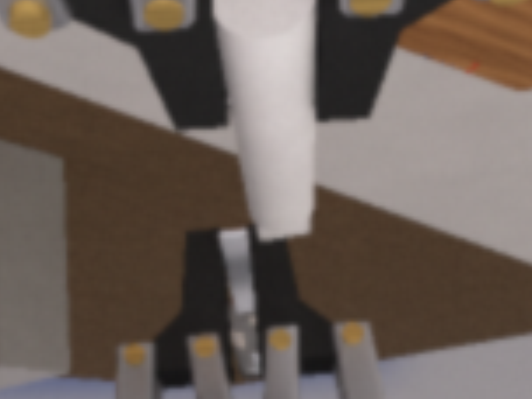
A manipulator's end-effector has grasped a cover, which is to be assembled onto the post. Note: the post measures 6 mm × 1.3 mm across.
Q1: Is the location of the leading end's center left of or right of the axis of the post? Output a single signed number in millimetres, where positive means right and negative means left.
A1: 10.6
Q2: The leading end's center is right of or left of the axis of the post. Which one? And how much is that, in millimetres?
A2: 10.6 mm right
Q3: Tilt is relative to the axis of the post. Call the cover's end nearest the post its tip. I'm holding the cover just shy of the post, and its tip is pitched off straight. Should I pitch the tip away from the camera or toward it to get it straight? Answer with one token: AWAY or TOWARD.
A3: TOWARD
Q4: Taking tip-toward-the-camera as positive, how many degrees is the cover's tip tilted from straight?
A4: -2 degrees
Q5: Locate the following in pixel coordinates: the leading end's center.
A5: [282, 223]
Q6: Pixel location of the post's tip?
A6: [232, 232]
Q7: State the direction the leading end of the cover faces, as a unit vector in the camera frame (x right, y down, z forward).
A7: [0.09, 0.15, 0.99]
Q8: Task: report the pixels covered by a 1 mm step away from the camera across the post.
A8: 4.5
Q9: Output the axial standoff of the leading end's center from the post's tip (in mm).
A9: 1.8
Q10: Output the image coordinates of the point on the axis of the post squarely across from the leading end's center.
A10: [231, 229]
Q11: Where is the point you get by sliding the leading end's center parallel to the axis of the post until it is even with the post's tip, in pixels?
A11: [282, 227]
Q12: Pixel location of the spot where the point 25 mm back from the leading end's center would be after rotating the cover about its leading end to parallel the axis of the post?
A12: [281, 167]
